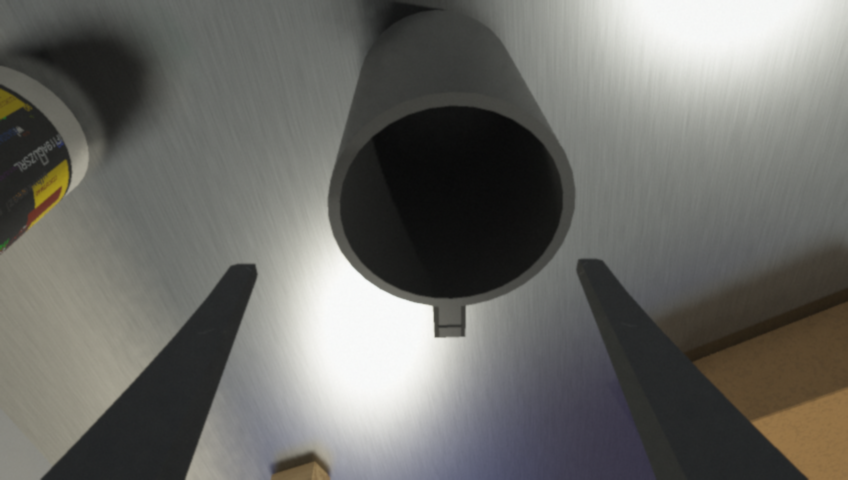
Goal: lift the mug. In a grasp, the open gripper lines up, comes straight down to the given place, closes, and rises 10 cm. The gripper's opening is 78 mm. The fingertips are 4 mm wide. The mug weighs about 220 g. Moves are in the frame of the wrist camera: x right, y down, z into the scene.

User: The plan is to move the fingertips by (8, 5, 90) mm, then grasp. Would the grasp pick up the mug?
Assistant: Yes

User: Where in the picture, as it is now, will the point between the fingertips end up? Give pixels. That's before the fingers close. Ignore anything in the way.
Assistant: (438, 267)

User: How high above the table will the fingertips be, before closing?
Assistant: 62 mm

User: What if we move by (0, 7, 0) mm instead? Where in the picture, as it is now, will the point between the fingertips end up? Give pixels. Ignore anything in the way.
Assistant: (417, 295)

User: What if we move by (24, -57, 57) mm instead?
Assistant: (488, 95)

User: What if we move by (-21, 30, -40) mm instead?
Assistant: (291, 456)

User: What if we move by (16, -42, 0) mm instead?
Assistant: (483, 94)

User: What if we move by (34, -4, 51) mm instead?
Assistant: (519, 245)

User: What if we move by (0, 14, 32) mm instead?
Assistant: (418, 308)

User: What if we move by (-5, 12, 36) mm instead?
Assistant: (402, 300)

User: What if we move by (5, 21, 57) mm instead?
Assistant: (434, 319)
